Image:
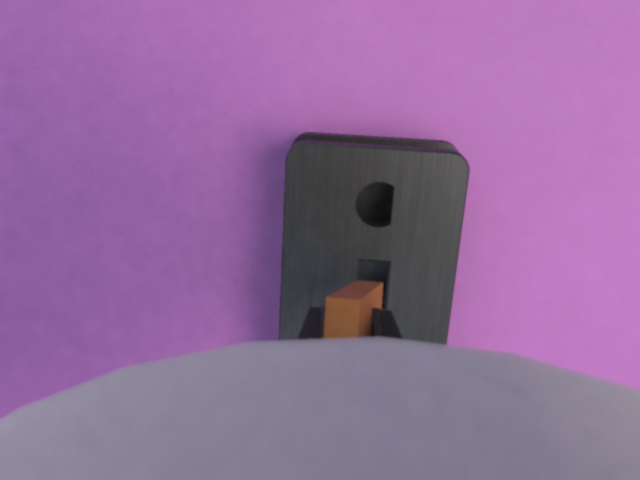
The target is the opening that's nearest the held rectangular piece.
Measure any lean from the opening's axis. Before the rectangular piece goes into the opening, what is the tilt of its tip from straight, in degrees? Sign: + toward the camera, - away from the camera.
-18°

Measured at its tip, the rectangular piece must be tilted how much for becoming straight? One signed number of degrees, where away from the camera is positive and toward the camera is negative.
-18°

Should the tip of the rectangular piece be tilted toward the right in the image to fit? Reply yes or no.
no

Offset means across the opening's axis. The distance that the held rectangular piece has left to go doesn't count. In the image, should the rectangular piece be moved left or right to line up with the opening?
Right

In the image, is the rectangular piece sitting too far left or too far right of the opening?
Left
